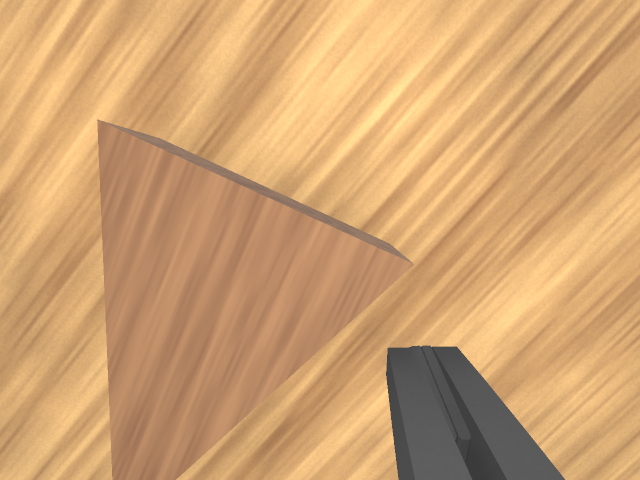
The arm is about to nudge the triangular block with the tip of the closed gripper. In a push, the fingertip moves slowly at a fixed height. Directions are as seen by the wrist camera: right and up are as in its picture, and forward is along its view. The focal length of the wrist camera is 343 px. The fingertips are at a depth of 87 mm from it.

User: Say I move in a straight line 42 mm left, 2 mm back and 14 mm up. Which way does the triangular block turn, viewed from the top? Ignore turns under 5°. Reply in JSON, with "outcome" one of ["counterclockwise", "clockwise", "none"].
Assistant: {"outcome": "counterclockwise"}
